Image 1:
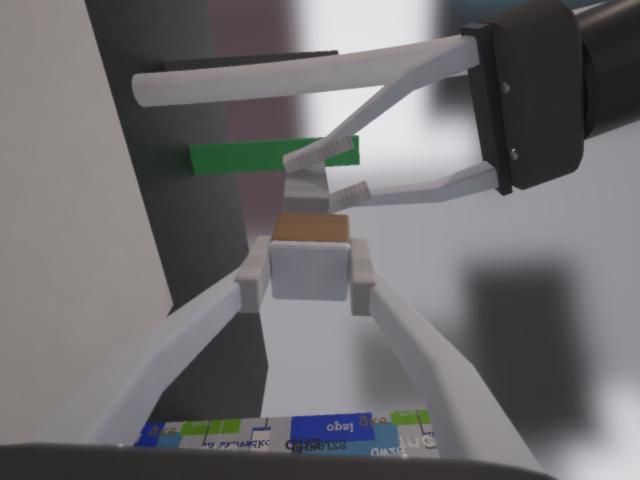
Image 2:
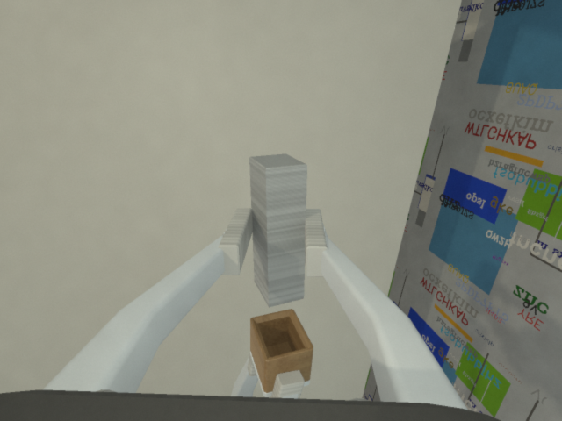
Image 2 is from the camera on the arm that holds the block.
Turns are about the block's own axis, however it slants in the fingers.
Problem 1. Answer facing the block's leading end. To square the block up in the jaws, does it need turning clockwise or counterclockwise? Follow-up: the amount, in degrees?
counterclockwise, 24°
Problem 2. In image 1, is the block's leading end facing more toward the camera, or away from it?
toward
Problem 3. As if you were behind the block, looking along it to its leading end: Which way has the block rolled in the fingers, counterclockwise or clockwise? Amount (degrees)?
counterclockwise, 24°
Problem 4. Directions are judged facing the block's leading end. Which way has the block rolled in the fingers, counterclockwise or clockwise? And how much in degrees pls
clockwise, 24°
